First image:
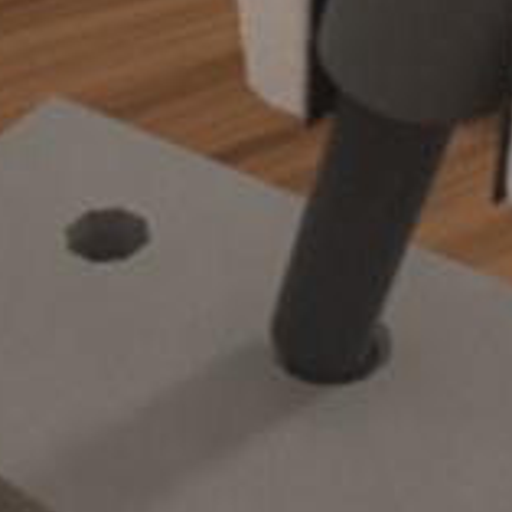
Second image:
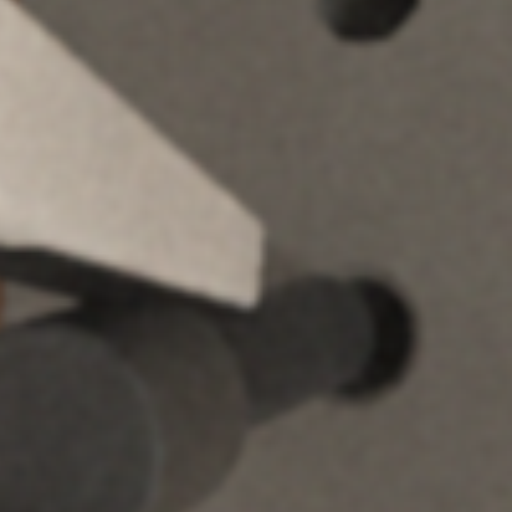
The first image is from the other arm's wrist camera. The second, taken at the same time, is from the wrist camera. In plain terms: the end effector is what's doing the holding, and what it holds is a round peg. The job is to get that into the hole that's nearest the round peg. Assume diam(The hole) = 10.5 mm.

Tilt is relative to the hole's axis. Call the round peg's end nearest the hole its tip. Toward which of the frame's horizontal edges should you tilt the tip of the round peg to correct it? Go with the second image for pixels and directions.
Toward the bottom edge
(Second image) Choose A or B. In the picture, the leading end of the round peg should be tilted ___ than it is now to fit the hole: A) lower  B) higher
A
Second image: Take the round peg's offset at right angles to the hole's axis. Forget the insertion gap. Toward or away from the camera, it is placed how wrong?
Too far away from the camera
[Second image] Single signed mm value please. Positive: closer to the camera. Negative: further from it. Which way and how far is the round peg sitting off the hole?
-2.0
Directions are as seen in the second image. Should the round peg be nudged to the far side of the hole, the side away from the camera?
No
